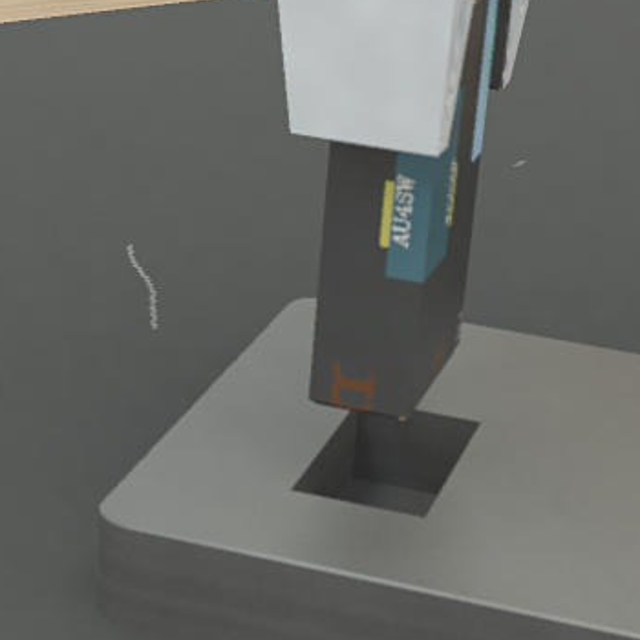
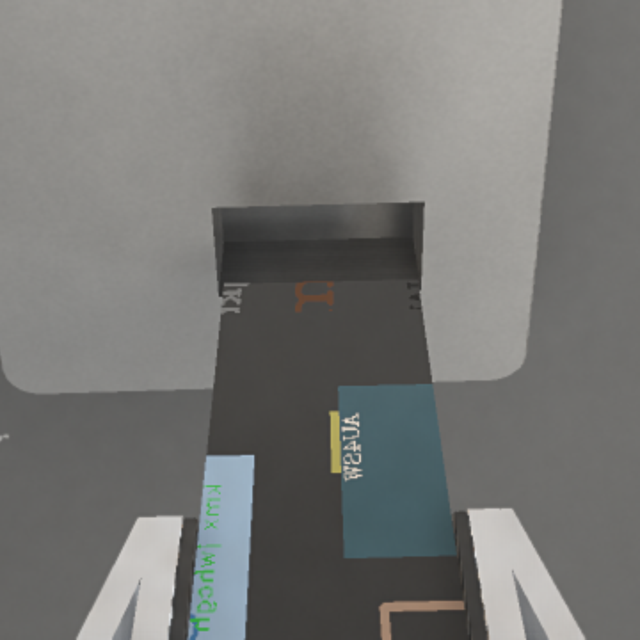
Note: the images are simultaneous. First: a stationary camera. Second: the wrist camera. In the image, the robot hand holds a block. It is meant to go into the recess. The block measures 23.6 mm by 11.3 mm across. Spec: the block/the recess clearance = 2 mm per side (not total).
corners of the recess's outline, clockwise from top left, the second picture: (211, 207), (424, 201), (421, 290), (218, 296)
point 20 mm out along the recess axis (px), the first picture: (406, 291)
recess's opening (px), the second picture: (319, 250)
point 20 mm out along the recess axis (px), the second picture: (322, 372)
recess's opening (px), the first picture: (390, 454)
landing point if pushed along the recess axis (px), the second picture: (319, 257)
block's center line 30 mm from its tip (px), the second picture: (326, 544)
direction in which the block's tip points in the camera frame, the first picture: [-0.08, 0.93, 0.37]
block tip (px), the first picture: (386, 377)
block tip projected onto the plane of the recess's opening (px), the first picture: (378, 452)
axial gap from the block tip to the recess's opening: 9.5 mm
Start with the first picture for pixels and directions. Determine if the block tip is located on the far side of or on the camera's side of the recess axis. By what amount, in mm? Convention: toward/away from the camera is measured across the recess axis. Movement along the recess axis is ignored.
far side, 0.2 mm
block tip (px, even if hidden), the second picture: (321, 311)
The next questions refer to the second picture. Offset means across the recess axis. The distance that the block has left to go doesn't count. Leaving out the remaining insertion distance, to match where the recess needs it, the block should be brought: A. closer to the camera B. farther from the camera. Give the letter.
A
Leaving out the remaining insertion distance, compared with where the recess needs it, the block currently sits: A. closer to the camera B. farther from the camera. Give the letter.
B
